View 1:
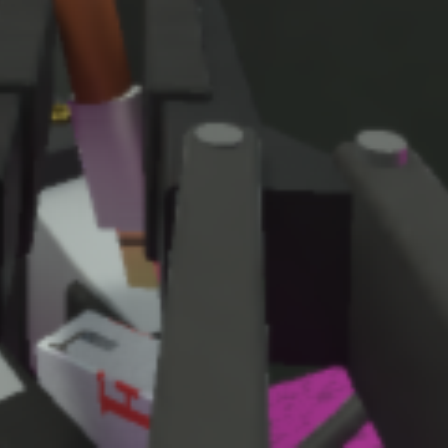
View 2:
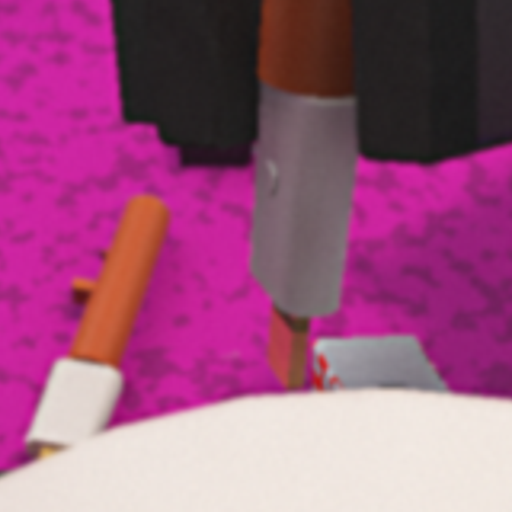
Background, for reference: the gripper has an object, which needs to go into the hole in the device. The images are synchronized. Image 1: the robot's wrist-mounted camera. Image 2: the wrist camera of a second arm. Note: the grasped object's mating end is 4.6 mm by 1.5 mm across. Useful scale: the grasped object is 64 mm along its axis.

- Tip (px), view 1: (146, 285)
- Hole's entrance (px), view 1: (99, 340)
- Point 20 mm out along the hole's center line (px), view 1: (84, 174)
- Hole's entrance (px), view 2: (397, 396)
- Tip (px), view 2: (284, 375)
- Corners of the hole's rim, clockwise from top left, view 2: (378, 384), (402, 383), (417, 408), (392, 410)
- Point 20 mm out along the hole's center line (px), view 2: (409, 155)
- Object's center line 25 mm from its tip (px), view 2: (314, 68)
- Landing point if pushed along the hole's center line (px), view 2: (284, 404)
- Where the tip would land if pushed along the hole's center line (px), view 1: (148, 305)
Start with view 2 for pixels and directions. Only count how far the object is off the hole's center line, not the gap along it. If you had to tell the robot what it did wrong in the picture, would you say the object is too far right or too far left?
I'd say it's too far left.
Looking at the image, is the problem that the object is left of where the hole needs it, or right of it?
It's left of it.
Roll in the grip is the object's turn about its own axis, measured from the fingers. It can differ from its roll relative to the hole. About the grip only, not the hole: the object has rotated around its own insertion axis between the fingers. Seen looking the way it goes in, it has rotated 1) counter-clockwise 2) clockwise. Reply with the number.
2
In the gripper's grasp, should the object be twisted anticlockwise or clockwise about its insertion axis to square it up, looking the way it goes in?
Anticlockwise
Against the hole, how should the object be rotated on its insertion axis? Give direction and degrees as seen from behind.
Clockwise 12°
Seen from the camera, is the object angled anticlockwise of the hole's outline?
Yes
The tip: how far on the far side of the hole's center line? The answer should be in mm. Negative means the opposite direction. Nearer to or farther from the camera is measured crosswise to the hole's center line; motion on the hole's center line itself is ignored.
-2.2
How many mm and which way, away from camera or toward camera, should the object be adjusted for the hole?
2.2 mm away from the camera.
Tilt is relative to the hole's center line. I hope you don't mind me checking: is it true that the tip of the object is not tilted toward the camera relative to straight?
Yes
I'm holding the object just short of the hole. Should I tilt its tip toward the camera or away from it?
Toward the camera.
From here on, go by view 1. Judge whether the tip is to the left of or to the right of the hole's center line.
Right
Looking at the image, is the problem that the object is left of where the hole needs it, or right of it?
It's right of it.
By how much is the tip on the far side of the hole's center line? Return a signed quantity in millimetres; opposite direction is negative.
6.9
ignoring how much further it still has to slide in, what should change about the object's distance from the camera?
make it closer
